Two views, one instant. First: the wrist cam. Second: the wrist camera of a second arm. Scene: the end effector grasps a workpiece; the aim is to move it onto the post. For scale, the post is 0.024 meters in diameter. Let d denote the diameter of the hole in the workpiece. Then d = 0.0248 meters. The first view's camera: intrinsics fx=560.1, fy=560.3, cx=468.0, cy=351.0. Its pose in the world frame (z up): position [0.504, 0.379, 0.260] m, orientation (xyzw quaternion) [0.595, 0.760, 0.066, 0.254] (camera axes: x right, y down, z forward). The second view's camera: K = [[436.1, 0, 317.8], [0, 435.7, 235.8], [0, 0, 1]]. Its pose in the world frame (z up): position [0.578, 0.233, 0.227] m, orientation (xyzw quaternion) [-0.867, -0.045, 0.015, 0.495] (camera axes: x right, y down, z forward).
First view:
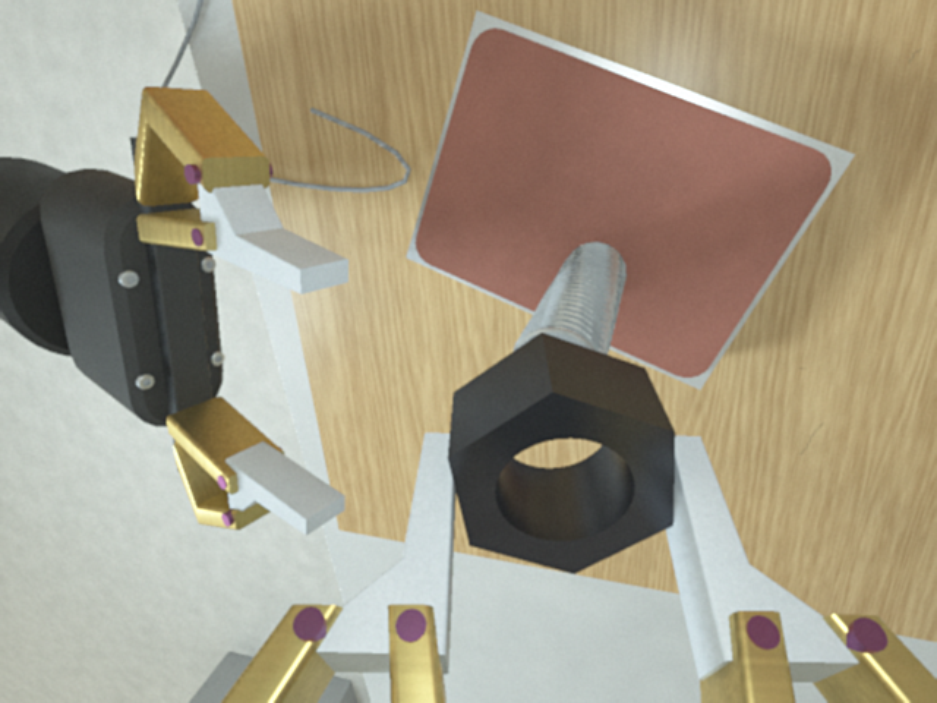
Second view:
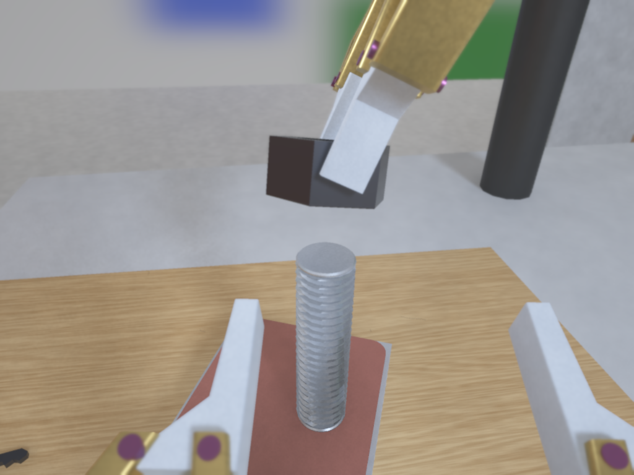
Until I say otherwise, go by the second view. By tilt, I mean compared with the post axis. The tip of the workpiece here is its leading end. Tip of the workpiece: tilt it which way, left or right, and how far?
3° to the right
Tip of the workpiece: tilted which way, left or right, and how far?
3° to the left
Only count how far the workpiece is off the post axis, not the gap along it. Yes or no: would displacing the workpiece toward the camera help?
Yes
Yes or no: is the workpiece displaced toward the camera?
No
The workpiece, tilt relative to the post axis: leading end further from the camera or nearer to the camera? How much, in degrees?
17 deg nearer
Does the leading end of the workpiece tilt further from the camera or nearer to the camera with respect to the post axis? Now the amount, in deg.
17 deg nearer
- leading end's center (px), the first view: (552, 423)
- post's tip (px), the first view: (554, 372)
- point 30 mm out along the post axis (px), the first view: (527, 437)
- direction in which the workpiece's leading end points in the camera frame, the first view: [0.02, -0.51, 0.86]
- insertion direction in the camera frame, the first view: [0.31, -0.40, 0.86]
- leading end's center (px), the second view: (326, 197)
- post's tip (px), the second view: (325, 257)
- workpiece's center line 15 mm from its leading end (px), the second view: (330, 156)
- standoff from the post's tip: 23 mm
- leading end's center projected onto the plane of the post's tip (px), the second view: (325, 251)
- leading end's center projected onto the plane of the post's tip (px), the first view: (569, 374)
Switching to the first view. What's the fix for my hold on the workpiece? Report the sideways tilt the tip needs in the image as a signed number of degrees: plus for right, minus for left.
17°
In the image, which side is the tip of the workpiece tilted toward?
Left
